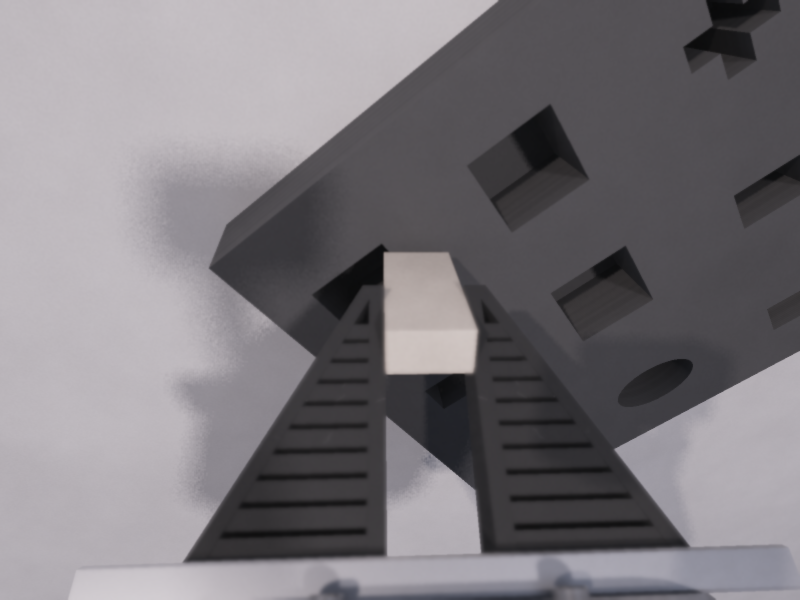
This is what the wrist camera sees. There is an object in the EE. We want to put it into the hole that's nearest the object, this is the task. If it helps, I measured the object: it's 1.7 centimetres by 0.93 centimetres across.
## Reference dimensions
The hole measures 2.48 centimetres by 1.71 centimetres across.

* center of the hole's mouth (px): [365, 289]
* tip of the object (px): [415, 268]
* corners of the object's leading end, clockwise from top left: [383, 252], [448, 252], [446, 284], [383, 284]
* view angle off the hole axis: 33°
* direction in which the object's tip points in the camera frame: [-0.04, -0.42, 0.91]
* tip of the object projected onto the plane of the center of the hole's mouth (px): [413, 261]
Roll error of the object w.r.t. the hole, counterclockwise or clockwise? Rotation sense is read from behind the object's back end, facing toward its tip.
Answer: clockwise
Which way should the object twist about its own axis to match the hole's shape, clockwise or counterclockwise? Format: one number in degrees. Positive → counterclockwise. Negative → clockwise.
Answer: +38
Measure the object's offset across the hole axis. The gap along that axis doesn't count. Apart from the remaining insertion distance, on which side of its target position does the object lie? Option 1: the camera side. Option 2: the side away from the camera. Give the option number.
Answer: 1
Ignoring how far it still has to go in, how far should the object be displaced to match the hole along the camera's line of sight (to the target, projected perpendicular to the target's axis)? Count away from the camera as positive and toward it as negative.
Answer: +5.8 mm
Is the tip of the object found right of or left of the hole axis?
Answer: right
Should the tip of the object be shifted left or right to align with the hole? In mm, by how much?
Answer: 14.7 mm left
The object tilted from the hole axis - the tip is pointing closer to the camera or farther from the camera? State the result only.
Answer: farther
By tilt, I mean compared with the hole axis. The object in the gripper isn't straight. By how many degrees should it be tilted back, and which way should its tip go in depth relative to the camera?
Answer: 9°, tip toward the camera
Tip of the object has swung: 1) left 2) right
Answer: 2
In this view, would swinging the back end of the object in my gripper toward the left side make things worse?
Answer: Yes
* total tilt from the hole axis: 10°
